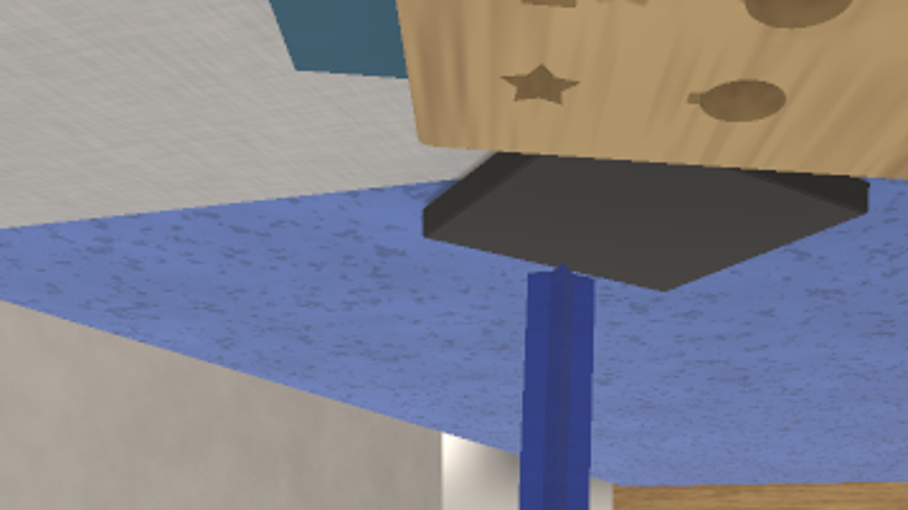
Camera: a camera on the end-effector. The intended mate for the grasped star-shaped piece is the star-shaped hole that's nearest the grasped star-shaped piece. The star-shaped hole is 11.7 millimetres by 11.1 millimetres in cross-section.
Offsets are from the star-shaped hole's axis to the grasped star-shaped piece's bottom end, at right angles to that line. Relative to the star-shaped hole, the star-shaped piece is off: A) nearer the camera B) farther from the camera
A

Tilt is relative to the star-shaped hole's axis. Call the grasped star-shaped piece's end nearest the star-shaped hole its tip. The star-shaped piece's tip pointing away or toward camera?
away

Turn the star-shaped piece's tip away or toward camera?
toward

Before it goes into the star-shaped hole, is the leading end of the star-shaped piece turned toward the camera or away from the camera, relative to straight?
away

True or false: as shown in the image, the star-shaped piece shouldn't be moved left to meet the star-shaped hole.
False

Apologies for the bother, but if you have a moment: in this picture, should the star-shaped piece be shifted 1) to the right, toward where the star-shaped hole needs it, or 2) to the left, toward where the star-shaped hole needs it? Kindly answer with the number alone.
2
